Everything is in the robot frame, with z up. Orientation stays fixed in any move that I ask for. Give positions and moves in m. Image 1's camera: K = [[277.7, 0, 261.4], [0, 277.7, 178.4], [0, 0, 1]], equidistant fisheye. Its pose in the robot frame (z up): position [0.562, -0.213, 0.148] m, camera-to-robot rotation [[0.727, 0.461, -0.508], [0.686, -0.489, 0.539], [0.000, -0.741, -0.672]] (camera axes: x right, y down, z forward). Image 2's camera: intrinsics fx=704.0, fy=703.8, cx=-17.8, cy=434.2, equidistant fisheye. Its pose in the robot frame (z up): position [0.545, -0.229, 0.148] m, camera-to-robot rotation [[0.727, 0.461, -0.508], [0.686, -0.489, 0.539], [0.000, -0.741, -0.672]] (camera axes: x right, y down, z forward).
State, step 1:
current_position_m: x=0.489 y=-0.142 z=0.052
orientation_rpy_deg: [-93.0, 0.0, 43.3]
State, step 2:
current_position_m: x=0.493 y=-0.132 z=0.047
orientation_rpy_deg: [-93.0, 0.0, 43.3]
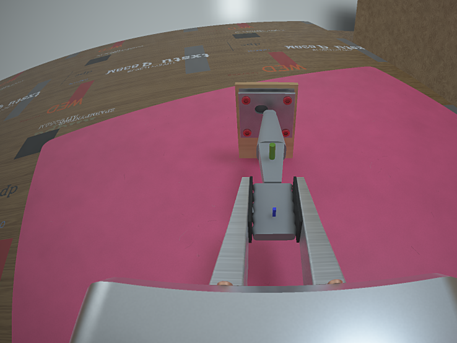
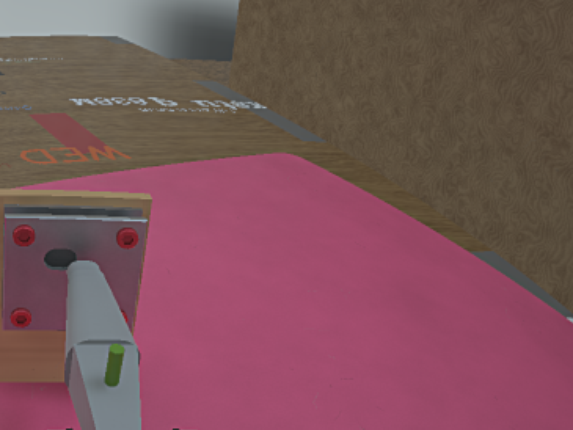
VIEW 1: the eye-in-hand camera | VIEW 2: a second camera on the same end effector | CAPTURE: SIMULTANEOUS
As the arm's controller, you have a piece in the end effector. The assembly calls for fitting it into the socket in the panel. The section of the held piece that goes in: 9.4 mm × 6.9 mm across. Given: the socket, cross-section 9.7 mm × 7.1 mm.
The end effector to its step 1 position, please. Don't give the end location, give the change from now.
x=-0.004 y=-0.010 z=0.005

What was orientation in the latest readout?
[-93.0, 0.0, 43.3]
